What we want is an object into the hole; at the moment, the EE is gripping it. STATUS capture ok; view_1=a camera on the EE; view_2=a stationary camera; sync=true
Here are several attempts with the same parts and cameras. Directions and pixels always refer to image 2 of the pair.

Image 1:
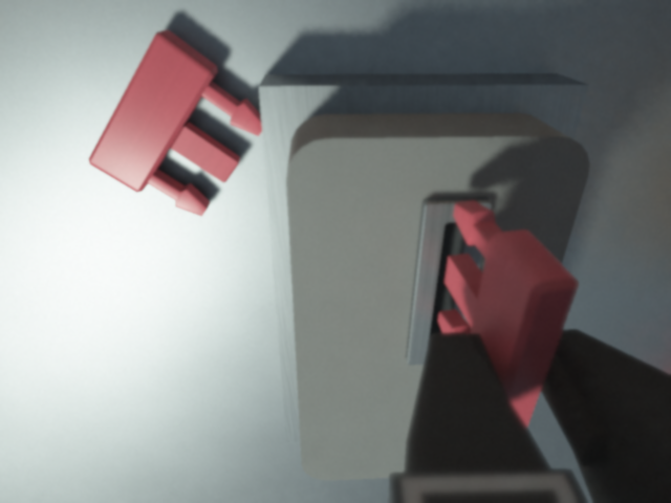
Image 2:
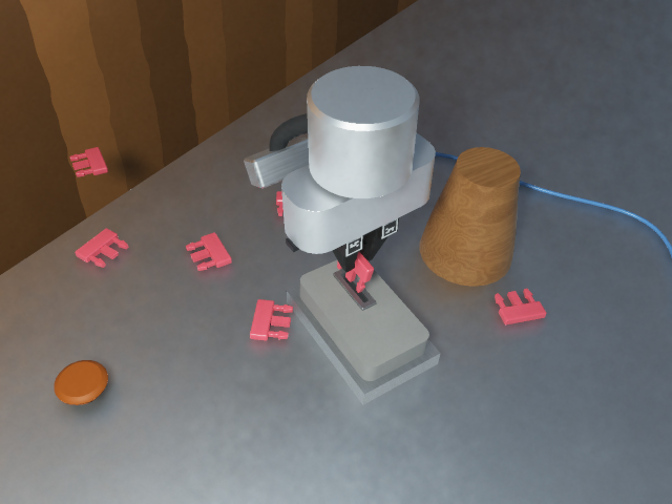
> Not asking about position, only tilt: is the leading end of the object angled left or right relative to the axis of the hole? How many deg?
Left, 8 degrees
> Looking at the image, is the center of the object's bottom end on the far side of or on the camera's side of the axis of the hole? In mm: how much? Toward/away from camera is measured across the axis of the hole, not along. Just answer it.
Far side, 7.1 mm
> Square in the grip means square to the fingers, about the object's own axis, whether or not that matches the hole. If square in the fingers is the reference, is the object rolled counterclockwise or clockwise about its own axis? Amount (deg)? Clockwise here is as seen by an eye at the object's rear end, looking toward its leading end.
0 degrees
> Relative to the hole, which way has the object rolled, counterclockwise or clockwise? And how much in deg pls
Counterclockwise, 2 degrees
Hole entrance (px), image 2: x=354, y=287
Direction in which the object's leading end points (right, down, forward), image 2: [-0.19, 0.69, 0.70]

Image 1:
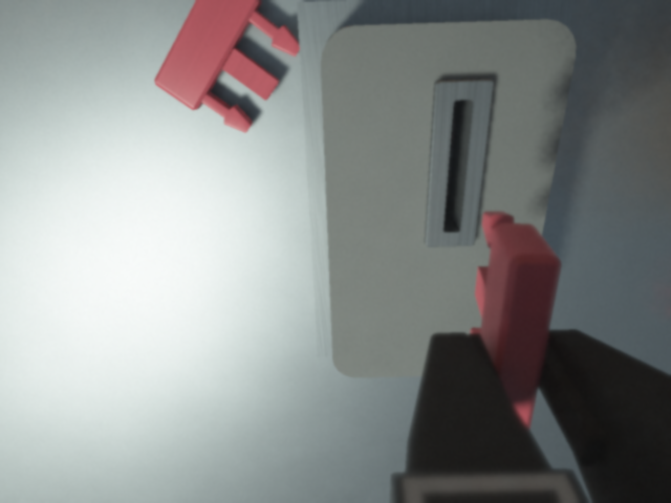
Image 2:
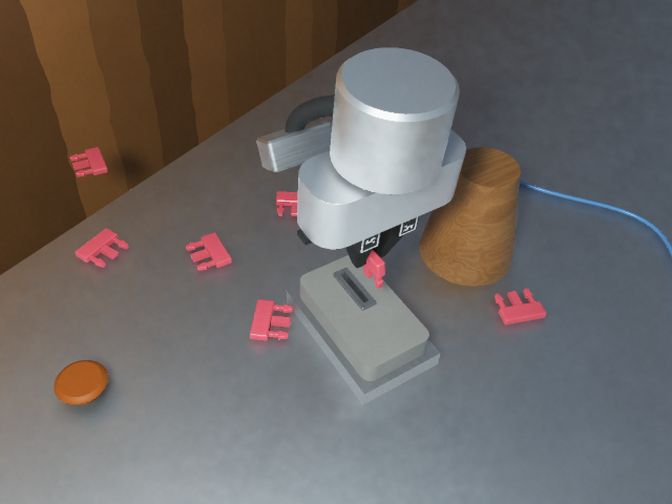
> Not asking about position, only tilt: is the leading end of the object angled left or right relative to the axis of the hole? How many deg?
Right, 8 degrees
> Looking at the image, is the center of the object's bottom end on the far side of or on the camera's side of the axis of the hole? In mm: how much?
Camera's side, 12.5 mm
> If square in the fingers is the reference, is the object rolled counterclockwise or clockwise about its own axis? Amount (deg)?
0 degrees
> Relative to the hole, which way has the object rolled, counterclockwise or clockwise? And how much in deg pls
0 degrees
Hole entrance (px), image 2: x=354, y=287
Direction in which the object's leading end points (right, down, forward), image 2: [0.09, 0.66, 0.74]

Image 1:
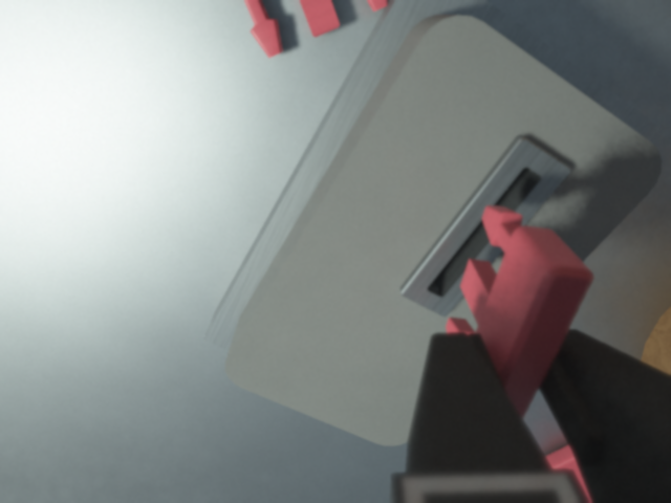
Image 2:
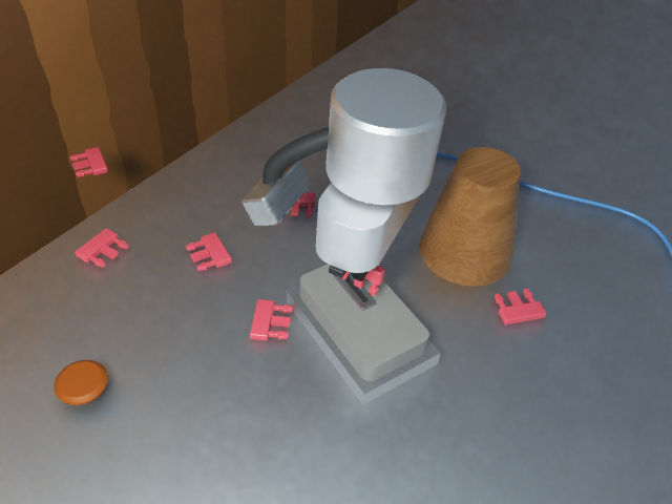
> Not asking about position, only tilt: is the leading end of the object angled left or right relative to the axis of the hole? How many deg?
Left, 1 degree
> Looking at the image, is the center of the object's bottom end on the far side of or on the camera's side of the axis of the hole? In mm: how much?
Camera's side, 4.6 mm
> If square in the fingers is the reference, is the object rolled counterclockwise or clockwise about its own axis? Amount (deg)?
Clockwise, 10 degrees
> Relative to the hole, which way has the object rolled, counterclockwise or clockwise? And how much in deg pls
Counterclockwise, 22 degrees
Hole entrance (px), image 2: x=354, y=287
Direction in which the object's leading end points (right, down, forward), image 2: [-0.07, 0.69, 0.72]

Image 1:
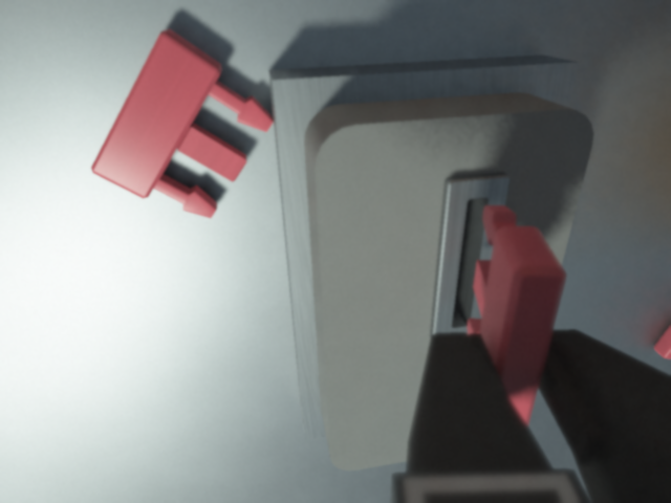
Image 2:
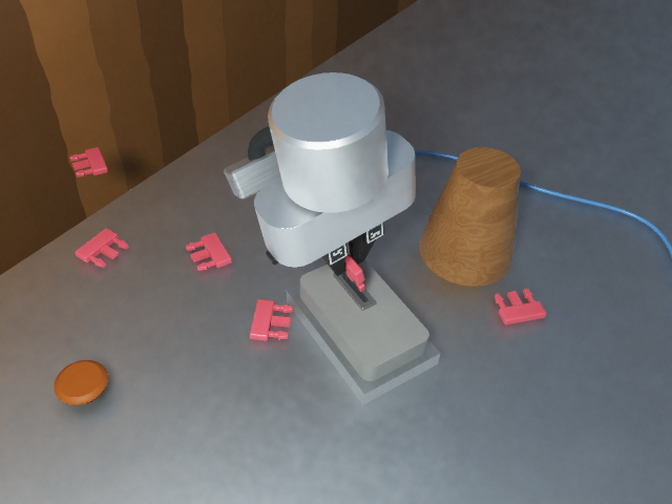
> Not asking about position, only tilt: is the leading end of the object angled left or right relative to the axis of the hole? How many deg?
Right, 13 degrees
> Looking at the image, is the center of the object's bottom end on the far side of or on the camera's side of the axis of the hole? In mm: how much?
Far side, 2.9 mm
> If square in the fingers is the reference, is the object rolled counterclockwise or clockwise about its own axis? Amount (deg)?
0 degrees
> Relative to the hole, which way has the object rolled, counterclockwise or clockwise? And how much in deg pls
0 degrees
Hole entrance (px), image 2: x=354, y=287
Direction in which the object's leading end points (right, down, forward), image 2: [0.20, 0.57, 0.80]
